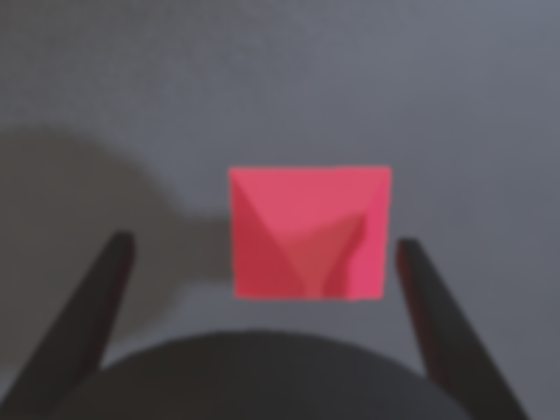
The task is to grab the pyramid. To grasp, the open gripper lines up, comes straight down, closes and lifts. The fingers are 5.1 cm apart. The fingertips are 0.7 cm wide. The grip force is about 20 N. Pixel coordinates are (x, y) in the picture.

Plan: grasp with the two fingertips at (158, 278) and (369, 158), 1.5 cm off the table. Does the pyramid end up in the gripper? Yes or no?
No
